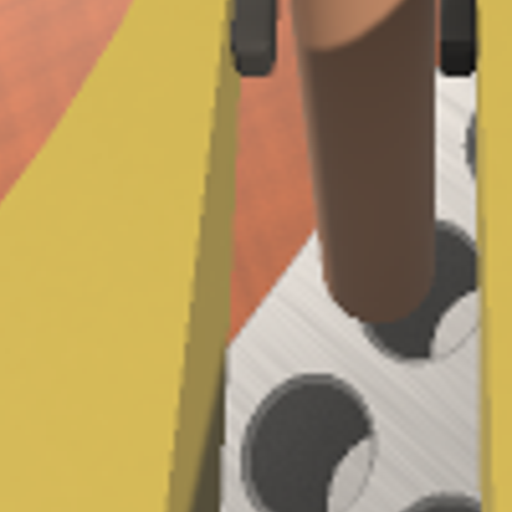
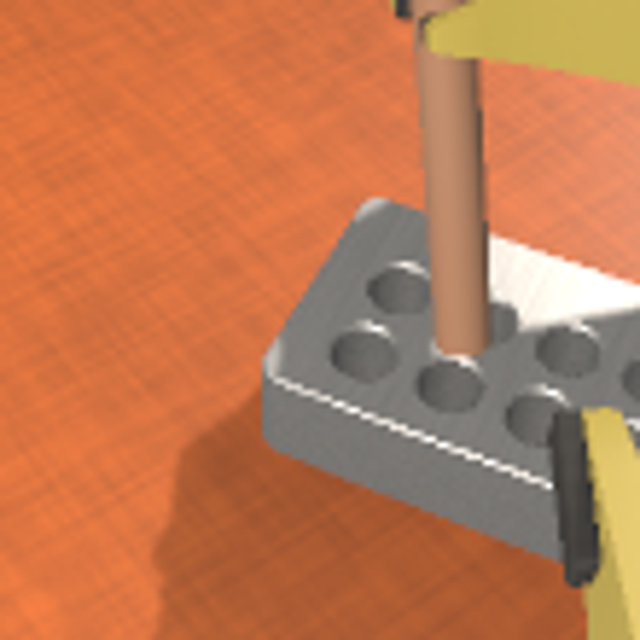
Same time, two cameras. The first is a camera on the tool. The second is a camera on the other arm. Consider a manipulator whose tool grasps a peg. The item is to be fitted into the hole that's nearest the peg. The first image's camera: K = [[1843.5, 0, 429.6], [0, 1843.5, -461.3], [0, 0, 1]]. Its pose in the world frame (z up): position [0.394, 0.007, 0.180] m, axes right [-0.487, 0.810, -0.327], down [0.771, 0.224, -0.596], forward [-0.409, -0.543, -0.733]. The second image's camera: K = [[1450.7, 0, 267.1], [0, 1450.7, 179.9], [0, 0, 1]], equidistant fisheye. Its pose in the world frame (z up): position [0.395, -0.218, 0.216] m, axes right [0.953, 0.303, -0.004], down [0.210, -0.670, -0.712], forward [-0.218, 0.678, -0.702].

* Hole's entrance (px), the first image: (422, 290)
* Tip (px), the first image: (378, 265)
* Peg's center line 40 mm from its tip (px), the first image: (366, 52)
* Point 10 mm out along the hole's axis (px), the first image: (382, 254)
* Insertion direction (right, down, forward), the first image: [0.33, 0.60, 0.73]
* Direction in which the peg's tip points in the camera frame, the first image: [0.00, 0.66, 0.75]
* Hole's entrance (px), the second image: (450, 383)
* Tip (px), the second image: (463, 341)
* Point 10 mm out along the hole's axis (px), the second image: (456, 346)
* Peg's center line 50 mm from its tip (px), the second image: (446, 58)
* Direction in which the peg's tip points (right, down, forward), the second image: [0.11, 0.89, 0.44]
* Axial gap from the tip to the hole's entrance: 11 mm
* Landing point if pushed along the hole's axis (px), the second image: (457, 382)
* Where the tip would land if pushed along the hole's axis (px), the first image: (422, 303)
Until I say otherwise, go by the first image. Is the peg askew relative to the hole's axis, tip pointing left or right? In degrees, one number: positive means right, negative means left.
-19
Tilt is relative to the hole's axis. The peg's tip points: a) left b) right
a
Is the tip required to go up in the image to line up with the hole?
Yes
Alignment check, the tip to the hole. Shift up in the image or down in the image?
Up
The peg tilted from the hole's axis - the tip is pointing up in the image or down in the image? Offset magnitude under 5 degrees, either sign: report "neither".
neither
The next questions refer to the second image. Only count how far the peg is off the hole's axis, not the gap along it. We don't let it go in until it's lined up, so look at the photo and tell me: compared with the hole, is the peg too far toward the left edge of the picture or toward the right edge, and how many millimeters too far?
Toward the right edge, 1 mm
